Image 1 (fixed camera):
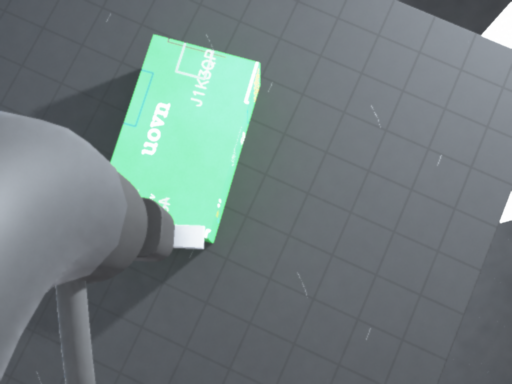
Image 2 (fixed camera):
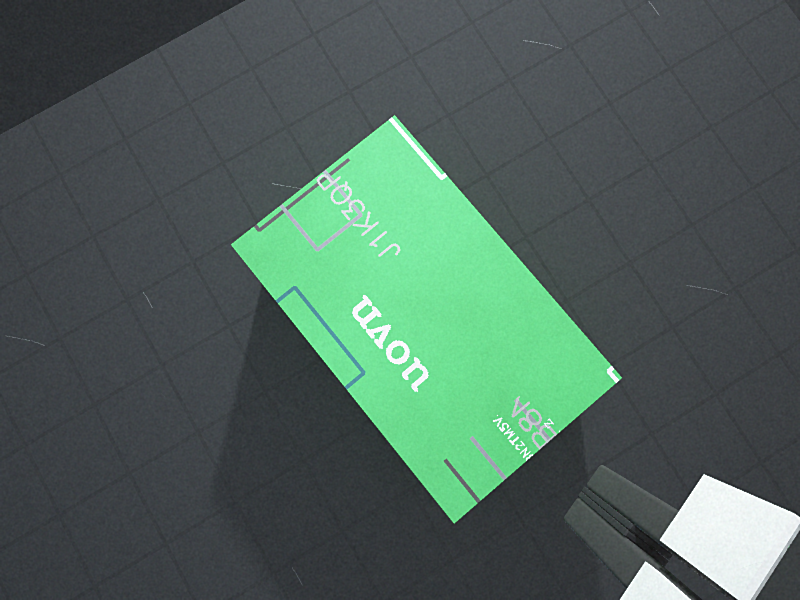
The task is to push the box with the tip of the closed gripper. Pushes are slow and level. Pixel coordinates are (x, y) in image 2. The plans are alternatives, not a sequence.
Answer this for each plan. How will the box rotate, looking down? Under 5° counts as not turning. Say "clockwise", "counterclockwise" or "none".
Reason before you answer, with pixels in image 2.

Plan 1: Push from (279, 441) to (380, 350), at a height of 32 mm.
Center of mass: (420, 314)
The line of the push goes through the center of mass.
That leaves almost no lever to turn it.
Answer: none

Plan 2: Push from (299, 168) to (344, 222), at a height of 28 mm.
Center of mass: (420, 314)
The line of the push goes through the center of mass.
That leaves almost no lever to turn it.
Answer: none

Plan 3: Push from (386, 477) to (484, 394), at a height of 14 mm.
Center of mass: (420, 314)
Looking along the push, its line passes 54 mm right of the center of mass.
Pushing on the right turns it counterclockwise.
Answer: counterclockwise
